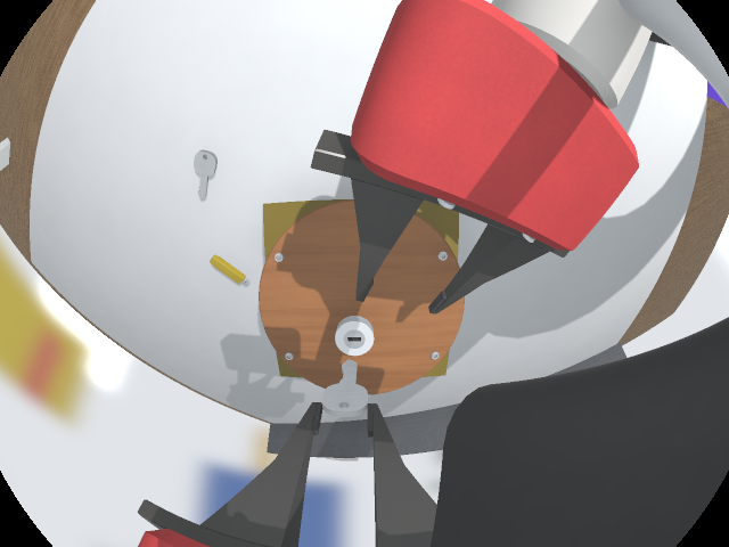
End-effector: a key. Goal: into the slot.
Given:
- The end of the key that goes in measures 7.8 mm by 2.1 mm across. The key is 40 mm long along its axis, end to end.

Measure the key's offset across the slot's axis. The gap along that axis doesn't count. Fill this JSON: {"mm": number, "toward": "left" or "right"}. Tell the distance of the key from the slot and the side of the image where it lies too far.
{"mm": 1, "toward": "left"}

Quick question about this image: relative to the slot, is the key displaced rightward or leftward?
It's displaced leftward.

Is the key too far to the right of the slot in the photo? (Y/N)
N

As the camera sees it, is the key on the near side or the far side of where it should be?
the near side

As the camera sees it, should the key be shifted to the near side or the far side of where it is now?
the far side
